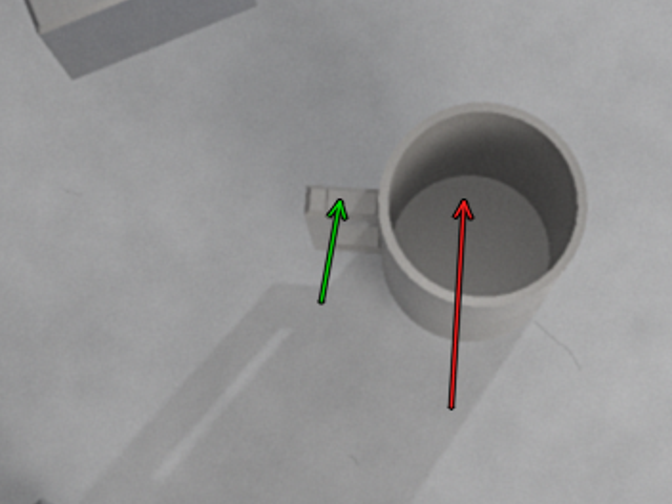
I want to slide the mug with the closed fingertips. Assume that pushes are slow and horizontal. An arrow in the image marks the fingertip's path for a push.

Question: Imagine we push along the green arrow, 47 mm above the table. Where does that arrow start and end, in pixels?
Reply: From (321, 301) to (339, 201)

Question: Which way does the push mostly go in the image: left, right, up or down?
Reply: up

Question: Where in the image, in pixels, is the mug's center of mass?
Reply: (458, 233)

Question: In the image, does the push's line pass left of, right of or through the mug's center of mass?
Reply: Left of it

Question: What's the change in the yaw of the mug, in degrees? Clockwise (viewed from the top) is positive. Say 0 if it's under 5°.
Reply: 33
